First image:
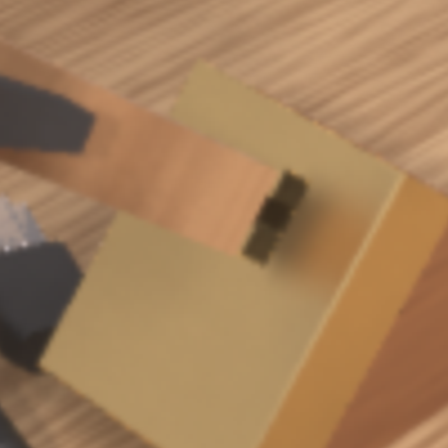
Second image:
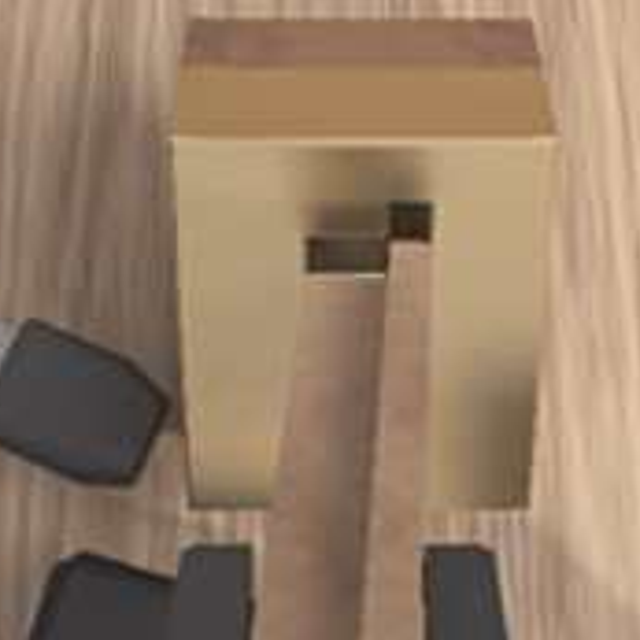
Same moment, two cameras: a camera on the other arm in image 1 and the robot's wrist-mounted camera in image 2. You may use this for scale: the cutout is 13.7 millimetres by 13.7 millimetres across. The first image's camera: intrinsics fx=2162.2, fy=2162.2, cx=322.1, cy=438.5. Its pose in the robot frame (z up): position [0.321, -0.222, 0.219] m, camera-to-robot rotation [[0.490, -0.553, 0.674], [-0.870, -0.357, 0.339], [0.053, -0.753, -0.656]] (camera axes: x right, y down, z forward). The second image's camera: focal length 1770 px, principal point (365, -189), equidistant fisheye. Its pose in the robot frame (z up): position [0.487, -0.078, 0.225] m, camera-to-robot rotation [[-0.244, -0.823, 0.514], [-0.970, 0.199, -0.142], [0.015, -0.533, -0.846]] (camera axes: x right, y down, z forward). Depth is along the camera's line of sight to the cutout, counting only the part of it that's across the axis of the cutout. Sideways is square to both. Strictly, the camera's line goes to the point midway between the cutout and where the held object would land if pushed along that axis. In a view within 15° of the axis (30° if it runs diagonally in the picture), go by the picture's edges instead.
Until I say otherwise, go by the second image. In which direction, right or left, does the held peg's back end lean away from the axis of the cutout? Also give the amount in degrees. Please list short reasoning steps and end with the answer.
Tip at (368, 294)
50 mm back along its center line: (338, 625)
If it were straight, that would be at (378, 626)
The difference has a component of 39.7 px left
At about 12.27 px/mm, that's 39.7 / 12.27 = 3.2 mm
Its back end leans asin(3.2 / 50) = 4° that way, so its tip points right
Answer: Left, 4°
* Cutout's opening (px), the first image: (251, 205)
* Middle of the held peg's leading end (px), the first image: (224, 195)
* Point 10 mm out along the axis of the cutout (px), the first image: (214, 189)
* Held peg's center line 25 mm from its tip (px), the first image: (114, 146)
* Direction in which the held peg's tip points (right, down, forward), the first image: [0.54, 0.16, 0.83]
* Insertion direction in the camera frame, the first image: [0.49, 0.13, 0.86]
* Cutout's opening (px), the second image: (367, 256)
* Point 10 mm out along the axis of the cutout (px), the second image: (368, 308)
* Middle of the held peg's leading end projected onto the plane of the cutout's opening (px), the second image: (367, 257)
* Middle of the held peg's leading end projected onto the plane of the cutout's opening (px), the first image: (251, 206)

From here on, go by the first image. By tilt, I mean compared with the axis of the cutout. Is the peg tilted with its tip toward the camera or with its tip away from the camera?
It's tilted 4° with its tip toward the camera.

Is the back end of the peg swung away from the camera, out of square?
Yes
